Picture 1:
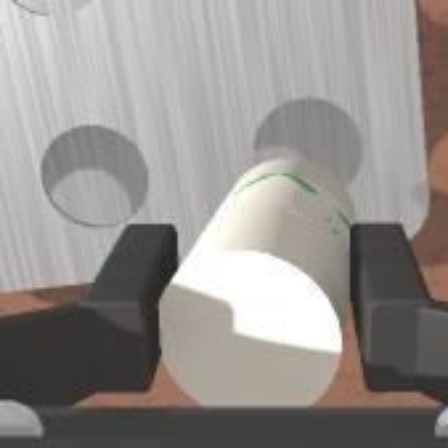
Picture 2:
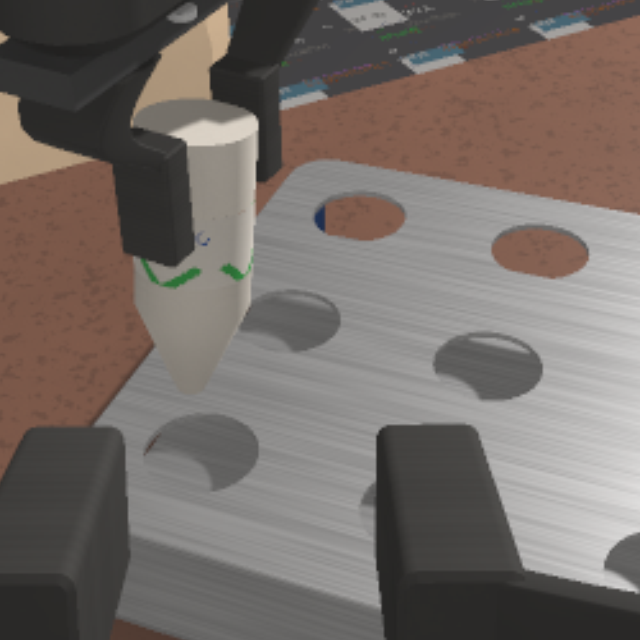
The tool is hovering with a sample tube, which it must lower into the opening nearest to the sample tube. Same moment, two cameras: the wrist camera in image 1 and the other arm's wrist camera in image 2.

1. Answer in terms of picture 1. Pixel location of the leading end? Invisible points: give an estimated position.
(305, 184)

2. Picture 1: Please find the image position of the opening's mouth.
(308, 151)

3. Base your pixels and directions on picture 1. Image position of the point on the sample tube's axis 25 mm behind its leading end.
(287, 230)

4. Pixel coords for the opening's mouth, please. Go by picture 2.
(201, 451)

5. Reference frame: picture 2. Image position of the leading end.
(190, 386)

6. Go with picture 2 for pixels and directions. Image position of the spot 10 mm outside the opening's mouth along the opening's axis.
(197, 416)

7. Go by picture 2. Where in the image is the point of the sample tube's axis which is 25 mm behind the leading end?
(192, 282)

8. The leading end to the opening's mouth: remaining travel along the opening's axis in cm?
1.69 cm

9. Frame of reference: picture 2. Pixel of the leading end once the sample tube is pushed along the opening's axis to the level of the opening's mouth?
(196, 446)

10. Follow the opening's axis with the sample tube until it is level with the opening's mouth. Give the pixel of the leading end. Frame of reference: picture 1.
(303, 159)

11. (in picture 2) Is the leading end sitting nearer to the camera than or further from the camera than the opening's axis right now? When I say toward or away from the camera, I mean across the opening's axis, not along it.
Further

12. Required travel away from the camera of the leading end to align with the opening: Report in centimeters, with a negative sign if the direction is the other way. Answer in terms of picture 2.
-0.19

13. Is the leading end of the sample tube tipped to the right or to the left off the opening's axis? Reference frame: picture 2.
Left

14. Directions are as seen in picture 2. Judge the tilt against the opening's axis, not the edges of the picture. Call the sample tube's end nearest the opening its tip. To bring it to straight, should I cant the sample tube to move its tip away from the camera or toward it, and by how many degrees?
Tip away from the camera, 6.2°

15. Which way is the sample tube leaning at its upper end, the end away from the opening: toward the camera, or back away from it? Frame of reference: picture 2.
Back away from it

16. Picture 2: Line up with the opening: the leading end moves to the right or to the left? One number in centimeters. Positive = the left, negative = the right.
-0.08

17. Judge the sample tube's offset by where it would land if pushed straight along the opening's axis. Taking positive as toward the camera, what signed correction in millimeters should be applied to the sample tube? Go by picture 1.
+1.7 mm

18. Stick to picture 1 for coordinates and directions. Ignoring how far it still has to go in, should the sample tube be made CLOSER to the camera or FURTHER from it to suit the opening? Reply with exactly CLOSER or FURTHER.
CLOSER
